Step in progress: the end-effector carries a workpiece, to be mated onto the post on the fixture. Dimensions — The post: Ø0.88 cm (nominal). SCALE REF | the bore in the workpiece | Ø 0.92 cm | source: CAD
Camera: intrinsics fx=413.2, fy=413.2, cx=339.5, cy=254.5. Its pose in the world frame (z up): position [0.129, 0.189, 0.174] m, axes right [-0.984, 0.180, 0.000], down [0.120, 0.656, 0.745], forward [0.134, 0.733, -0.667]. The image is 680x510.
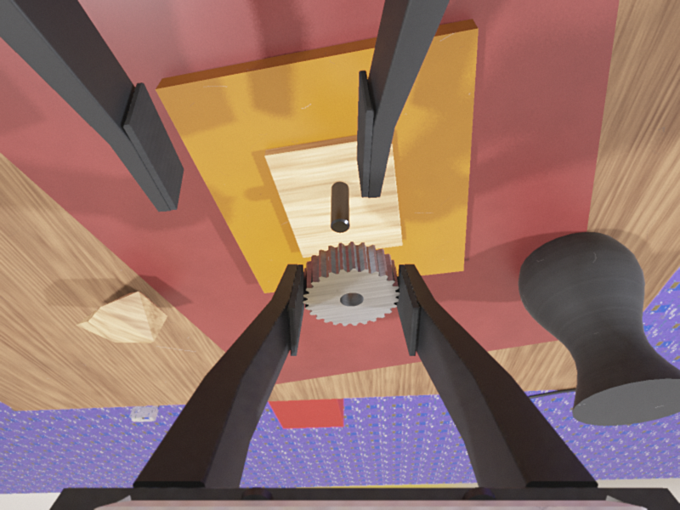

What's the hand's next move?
Swing the workpiece's rear end 2 degrees left, pivoting on its leading end. Shift the workpiece 3.9 mm left and 1.9 mm towards the camera. Then guide it straight on.

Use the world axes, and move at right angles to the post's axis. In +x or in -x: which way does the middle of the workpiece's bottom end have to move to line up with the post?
+x

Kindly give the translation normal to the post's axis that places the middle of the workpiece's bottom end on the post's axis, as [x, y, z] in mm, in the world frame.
[3.5, -2.5, 0.0]

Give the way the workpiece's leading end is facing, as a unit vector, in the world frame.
[0.04, -0.01, -1.00]

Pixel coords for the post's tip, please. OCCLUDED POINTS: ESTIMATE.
(340, 227)

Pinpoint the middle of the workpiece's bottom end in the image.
(349, 273)

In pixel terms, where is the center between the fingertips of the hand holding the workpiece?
(350, 285)

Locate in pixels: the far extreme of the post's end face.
(340, 233)

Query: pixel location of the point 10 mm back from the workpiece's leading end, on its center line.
(351, 293)

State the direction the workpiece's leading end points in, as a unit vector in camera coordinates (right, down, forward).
[-0.04, -0.75, 0.66]

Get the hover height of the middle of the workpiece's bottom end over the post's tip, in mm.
24.6

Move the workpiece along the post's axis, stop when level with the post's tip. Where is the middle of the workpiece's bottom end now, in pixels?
(348, 230)

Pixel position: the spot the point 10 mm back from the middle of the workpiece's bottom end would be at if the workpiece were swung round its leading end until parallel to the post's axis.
(350, 293)
